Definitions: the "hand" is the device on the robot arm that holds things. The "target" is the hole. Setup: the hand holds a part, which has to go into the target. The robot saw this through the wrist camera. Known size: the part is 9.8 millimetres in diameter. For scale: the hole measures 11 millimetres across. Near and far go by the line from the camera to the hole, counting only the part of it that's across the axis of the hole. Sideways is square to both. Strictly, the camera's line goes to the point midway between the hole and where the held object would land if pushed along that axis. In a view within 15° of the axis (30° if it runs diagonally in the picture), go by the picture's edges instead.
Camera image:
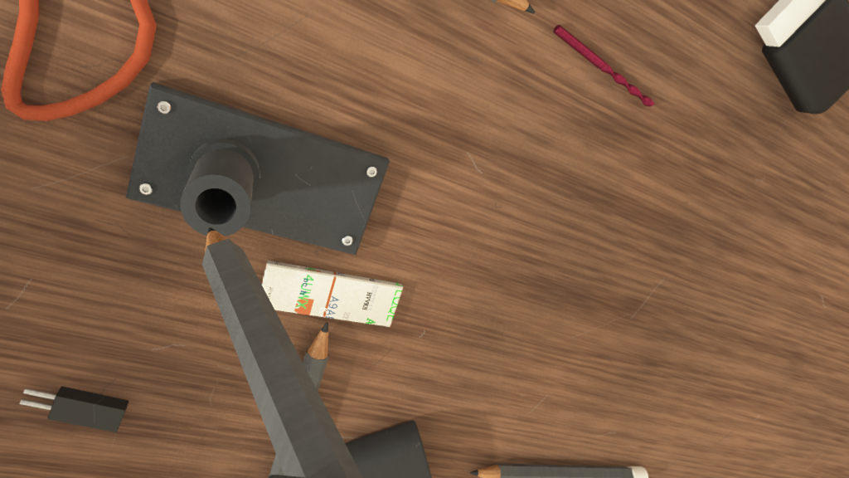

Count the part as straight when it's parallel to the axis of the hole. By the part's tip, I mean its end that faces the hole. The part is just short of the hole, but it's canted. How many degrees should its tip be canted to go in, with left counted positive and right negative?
-17°
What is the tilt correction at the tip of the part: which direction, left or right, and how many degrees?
Right, 17°
